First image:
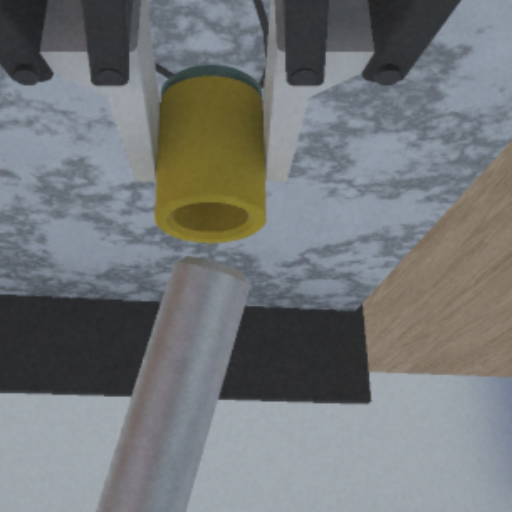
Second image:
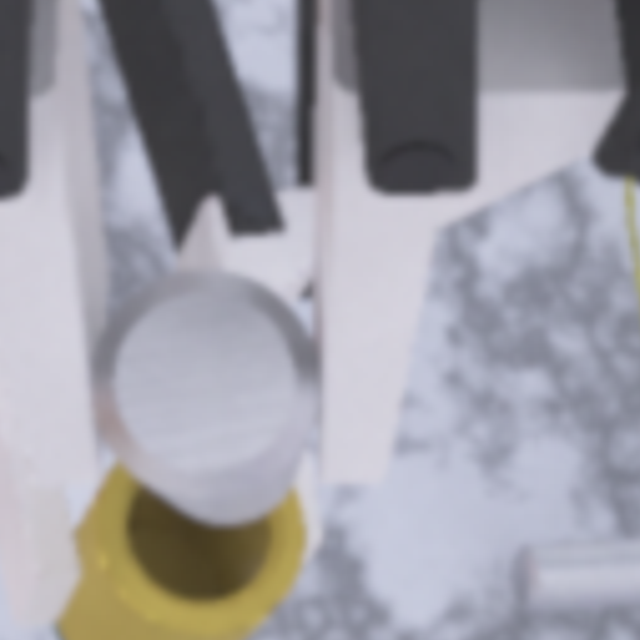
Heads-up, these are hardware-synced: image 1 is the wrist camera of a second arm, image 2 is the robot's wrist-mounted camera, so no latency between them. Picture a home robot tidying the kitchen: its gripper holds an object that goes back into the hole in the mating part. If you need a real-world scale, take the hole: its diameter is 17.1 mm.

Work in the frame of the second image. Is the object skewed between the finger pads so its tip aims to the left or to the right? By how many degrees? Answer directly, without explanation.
0.5° right
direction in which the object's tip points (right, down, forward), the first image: [0.28, -0.93, 0.25]
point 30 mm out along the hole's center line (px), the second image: [264, 442]
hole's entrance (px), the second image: [202, 526]
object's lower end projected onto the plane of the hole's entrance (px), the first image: [214, 211]
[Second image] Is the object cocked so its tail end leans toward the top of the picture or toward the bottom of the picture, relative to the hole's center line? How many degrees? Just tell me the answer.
16.1° down
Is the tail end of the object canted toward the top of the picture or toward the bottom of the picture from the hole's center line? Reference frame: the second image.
down
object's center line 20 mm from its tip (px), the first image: [186, 360]
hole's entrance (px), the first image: [210, 221]
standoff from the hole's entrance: 12.6 mm
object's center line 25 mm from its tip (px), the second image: [222, 434]
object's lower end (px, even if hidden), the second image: [226, 448]
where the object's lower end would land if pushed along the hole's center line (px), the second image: [202, 483]
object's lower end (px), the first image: [214, 265]
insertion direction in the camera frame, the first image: [0.00, -0.88, 0.48]
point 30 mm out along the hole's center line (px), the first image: [209, 354]
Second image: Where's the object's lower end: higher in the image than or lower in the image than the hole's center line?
higher
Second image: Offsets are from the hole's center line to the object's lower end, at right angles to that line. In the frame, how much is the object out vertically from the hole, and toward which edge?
5.2 mm, toward the top edge
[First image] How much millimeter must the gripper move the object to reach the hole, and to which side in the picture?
1.0 mm to the left
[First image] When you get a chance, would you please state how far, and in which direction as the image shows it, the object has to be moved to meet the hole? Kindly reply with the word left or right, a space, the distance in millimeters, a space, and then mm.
left 1.0 mm
